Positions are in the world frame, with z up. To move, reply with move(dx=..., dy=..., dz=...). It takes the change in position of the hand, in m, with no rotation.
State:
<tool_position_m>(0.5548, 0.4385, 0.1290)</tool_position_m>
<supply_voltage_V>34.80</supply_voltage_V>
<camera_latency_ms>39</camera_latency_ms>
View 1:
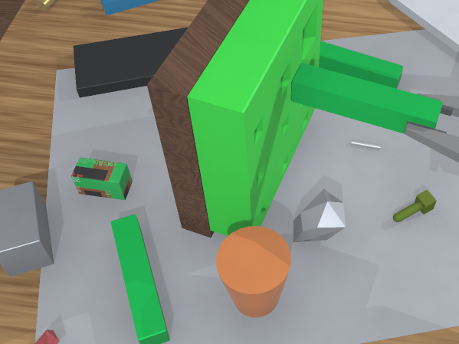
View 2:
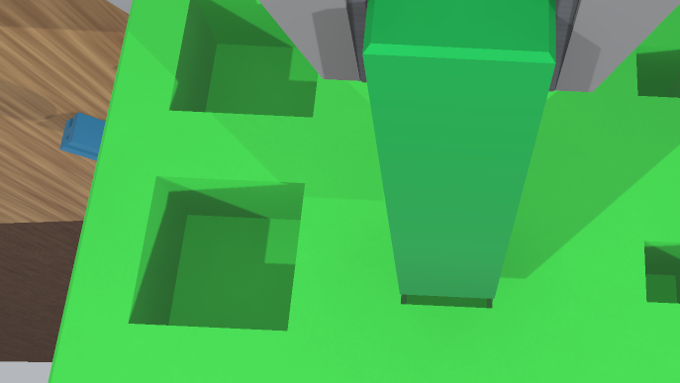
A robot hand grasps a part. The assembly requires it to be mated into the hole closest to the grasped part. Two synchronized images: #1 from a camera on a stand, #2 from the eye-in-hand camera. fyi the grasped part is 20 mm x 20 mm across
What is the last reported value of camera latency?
39 ms
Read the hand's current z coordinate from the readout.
0.1290 m
